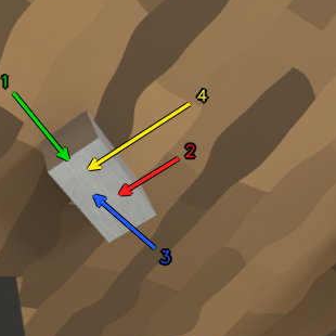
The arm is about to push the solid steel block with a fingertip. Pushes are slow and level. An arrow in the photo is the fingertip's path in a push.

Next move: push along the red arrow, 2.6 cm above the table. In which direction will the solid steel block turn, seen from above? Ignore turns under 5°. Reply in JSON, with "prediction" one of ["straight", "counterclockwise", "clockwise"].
{"prediction": "clockwise"}
